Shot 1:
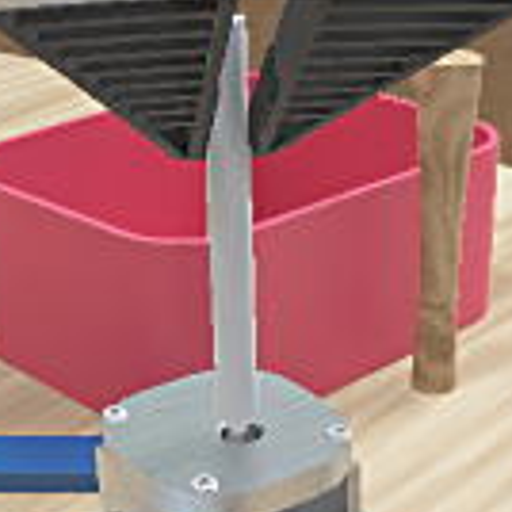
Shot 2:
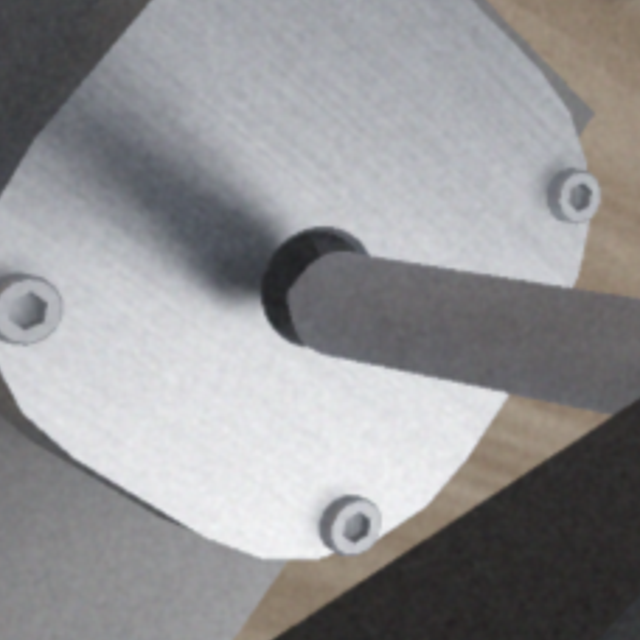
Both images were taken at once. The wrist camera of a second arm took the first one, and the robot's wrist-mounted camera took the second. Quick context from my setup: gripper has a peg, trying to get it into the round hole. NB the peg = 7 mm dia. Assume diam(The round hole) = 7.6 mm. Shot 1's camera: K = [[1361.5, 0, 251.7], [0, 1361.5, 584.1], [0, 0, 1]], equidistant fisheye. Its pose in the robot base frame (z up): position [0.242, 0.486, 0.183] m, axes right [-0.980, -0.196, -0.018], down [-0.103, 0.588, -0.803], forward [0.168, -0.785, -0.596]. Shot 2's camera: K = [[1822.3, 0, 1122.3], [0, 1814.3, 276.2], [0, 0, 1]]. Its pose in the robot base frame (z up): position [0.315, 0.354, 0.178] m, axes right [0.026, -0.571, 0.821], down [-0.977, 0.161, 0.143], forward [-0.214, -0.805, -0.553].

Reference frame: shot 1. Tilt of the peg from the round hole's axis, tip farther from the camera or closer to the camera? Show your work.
If it were straight, the peg would be seen about 60° from end-on
It's seen about 63° from end-on
Its tail end leans 63 - 60 = 3° farther from the camera, so its tip points closer to the camera
So: closer
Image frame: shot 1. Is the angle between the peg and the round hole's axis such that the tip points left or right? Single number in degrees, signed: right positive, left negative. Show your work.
Tip at [238, 431]
50 mm back along its center line: [227, 148]
If it were straight, that would be at [230, 153]
The difference has a component of 3.7 px left
At about 6.44 px/mm, that's 3.7 / 6.44 = 0.6 mm
Its tail end leans asin(0.6 / 50) = 1° that way, so its tip points right
So: +1
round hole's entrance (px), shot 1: [240, 430]
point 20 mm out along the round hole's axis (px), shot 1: [237, 327]
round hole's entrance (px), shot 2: [319, 287]
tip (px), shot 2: [299, 296]
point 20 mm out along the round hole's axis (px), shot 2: [506, 334]
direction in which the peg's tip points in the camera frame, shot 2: [-0.85, -0.11, 0.51]
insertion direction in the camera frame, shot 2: [-0.82, -0.14, 0.55]
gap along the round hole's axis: 1.2 mm
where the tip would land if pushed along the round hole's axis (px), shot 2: [290, 294]
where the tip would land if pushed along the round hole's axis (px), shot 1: [238, 437]
